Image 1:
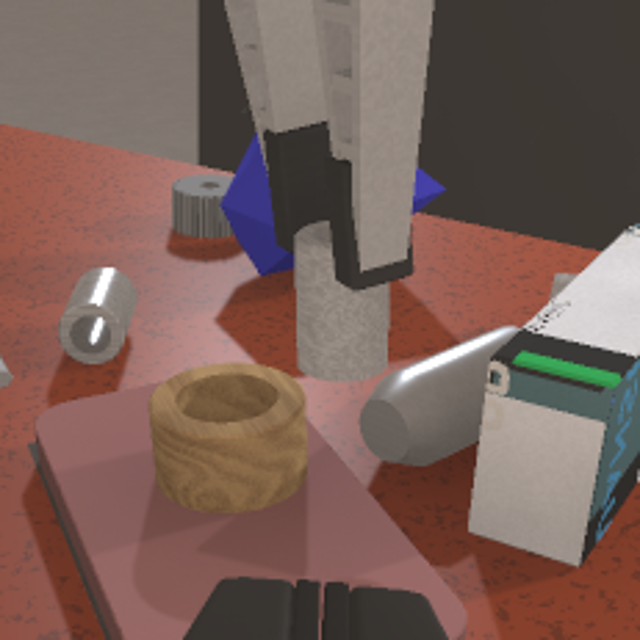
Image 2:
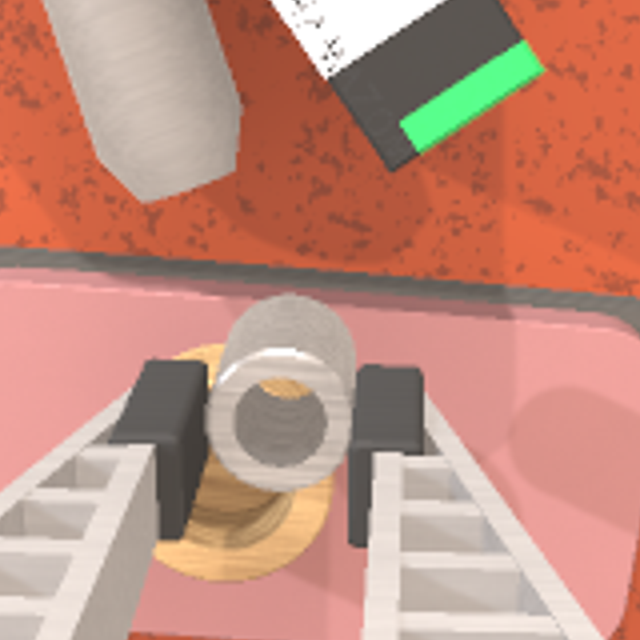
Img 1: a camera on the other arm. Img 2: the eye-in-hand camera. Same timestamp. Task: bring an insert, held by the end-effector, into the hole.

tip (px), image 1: (342, 362)
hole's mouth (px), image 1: (226, 397)
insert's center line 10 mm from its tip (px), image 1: (342, 305)
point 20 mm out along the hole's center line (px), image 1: (219, 286)
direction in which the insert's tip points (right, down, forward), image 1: [0.06, 0.88, 0.46]
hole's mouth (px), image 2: (223, 485)
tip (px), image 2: (289, 358)
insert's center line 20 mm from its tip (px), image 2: (281, 416)
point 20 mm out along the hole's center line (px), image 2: (214, 558)
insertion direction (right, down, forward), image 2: [-0.06, -0.36, 0.93]
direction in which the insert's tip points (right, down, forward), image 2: [-0.03, -0.33, 0.94]
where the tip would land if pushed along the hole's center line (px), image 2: (290, 343)
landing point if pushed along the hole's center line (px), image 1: (343, 392)
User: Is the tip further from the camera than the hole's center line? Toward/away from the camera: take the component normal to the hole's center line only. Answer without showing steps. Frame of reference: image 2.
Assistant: no
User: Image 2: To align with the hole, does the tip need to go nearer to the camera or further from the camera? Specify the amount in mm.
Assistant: further, 18 mm
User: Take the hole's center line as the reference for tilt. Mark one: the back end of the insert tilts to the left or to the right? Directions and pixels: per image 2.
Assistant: left
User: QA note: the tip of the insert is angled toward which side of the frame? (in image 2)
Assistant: Right
